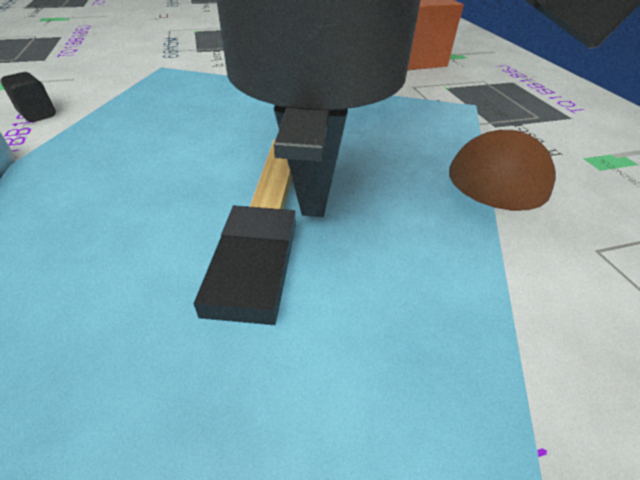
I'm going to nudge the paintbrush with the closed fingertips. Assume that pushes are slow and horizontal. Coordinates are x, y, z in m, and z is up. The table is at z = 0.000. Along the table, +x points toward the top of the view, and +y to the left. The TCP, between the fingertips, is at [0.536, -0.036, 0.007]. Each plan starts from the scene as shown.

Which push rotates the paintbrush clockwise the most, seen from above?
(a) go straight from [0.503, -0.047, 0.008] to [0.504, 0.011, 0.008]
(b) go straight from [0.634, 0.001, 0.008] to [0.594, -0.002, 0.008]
(a)

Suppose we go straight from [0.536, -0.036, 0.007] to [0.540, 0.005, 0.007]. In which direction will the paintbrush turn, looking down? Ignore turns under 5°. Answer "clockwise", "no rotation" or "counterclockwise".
counterclockwise

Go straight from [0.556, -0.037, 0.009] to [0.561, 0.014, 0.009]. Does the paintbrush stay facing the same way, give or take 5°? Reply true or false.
false
